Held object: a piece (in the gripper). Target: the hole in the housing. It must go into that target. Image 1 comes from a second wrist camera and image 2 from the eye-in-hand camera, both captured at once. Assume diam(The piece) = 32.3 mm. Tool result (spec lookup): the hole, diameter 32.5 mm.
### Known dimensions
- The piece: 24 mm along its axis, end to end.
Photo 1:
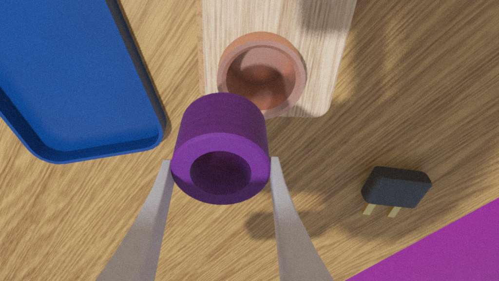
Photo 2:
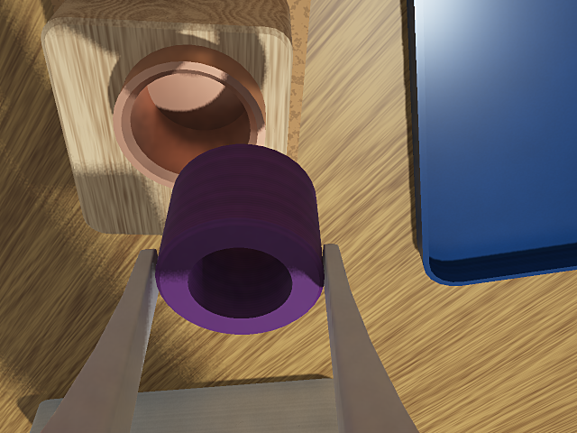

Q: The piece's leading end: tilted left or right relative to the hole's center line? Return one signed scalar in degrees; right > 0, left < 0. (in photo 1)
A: 0
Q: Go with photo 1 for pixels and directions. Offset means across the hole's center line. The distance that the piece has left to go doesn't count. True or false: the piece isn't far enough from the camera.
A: False
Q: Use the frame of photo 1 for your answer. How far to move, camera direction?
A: 1 mm toward the camera.
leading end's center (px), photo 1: (223, 129)
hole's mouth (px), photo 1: (261, 83)
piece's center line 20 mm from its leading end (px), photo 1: (221, 165)
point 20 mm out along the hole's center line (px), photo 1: (263, 107)
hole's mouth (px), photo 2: (190, 132)
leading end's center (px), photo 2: (244, 204)
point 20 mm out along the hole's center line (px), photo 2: (181, 176)
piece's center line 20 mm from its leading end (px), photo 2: (241, 269)
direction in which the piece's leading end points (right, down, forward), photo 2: [-0.03, -0.65, 0.76]
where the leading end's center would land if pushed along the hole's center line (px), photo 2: (248, 127)
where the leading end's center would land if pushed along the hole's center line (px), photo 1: (226, 86)
